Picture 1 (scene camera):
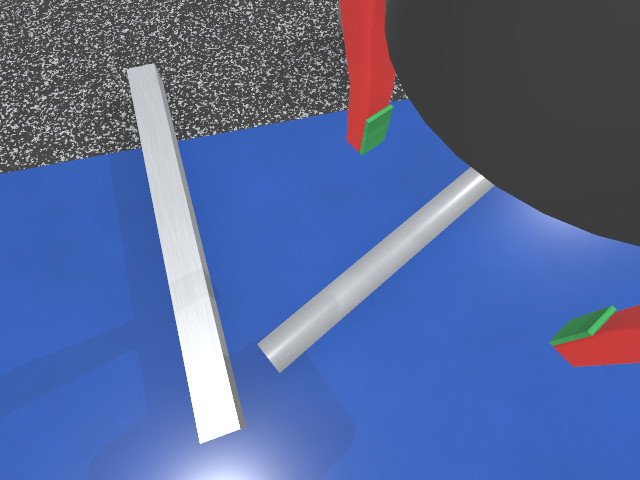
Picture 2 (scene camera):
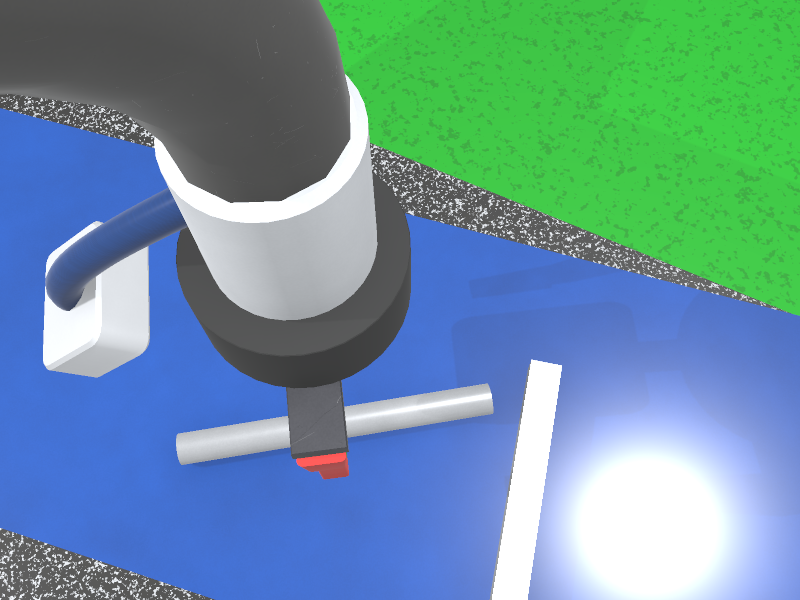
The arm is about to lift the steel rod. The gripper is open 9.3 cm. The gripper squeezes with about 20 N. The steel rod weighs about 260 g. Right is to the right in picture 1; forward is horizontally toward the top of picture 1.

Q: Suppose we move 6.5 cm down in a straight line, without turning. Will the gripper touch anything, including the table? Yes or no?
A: Yes
